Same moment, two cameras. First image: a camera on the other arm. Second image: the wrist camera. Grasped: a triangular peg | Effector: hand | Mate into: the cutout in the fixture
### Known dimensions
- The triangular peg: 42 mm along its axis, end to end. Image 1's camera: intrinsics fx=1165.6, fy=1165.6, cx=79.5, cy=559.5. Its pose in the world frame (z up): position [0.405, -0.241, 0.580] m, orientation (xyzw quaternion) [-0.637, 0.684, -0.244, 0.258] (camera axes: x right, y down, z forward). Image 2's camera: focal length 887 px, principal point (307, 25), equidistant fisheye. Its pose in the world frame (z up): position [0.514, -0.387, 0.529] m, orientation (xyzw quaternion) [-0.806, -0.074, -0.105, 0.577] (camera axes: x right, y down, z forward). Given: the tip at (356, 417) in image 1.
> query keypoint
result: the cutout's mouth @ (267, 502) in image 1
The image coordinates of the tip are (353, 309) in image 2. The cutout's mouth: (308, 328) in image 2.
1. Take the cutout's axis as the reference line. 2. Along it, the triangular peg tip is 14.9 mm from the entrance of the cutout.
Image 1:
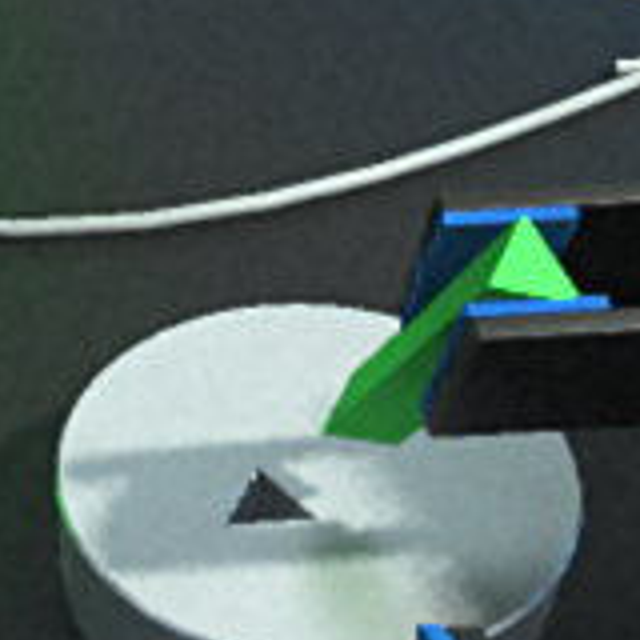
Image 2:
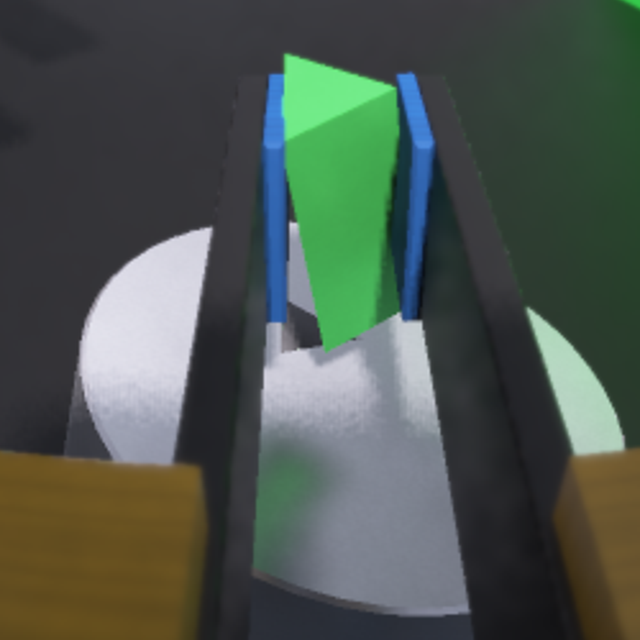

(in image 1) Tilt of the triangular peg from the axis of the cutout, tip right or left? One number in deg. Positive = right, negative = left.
-25
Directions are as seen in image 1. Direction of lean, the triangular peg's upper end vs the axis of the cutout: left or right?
right
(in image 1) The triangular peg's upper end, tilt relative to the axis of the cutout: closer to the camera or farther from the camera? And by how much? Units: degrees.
16° closer
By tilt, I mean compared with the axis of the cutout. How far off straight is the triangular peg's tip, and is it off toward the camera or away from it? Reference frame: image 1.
16°, away from the camera
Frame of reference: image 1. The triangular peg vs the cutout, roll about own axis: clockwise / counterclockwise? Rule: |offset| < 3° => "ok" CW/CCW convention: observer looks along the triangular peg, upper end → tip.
ok
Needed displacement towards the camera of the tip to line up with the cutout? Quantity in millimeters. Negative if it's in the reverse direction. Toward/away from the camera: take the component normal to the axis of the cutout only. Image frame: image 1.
6
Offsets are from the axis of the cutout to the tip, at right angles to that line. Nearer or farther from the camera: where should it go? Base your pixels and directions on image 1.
nearer
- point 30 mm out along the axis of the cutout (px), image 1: (283, 357)
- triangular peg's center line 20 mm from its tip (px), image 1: (431, 354)
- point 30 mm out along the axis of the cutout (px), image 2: (360, 170)
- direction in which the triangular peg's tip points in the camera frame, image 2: [0.12, 0.78, 0.62]
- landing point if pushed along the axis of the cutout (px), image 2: (325, 385)
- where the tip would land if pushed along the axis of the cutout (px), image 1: (344, 485)
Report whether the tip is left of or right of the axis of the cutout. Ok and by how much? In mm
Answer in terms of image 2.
6 mm right
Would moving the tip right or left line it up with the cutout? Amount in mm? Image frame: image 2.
6 mm left
